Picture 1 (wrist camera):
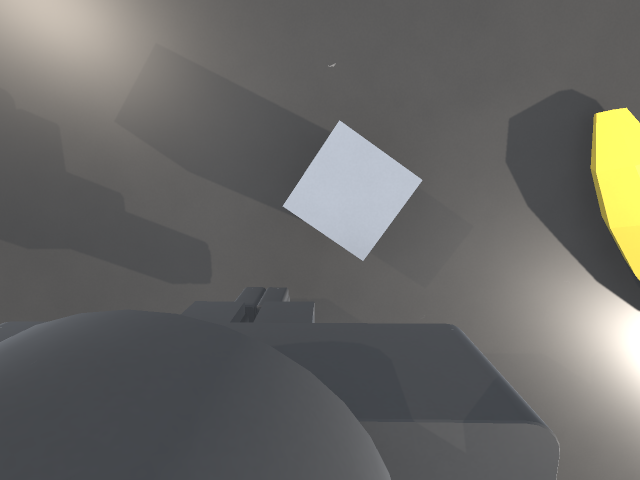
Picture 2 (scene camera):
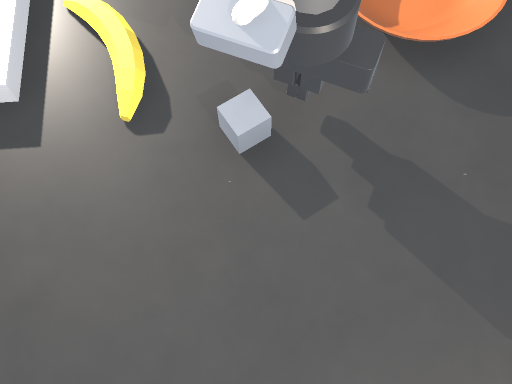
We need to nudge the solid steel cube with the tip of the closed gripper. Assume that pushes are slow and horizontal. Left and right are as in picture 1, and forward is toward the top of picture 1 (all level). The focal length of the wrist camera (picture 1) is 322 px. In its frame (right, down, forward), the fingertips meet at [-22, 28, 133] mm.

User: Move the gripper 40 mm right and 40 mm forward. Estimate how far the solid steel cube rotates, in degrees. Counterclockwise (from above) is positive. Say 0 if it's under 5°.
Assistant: 35

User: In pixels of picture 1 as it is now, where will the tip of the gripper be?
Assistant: [367, 213]
